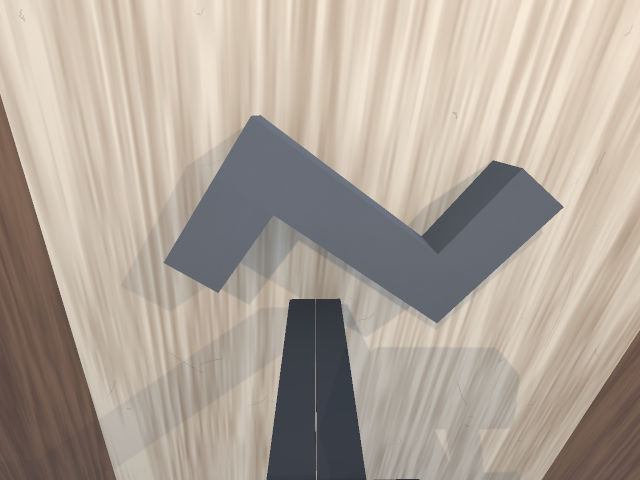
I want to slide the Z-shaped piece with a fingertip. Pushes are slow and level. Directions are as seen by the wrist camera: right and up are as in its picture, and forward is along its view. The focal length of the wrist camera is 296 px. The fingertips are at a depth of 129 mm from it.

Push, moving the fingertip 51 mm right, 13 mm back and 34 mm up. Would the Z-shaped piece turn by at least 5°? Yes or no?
Yes

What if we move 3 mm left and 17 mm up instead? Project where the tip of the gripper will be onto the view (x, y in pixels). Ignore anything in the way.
(308, 274)
